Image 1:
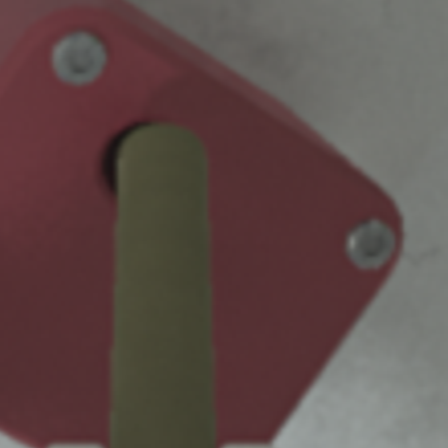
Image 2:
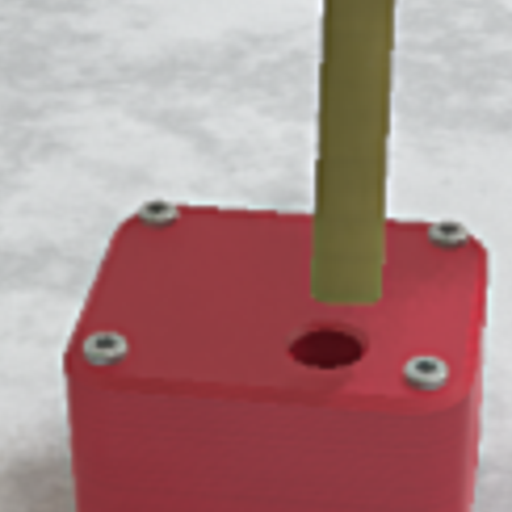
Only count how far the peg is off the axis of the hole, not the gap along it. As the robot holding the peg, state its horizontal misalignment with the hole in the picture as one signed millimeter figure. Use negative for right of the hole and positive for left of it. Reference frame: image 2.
-2.2 mm
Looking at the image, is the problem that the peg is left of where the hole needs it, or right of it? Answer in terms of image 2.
It's right of it.
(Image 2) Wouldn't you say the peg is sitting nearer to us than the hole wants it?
Yes
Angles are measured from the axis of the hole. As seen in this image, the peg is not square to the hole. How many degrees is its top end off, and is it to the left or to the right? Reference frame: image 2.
2 degrees, to the right
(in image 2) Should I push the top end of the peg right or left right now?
Left
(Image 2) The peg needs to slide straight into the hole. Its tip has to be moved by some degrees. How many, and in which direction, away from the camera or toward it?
25 degrees, away from the camera.
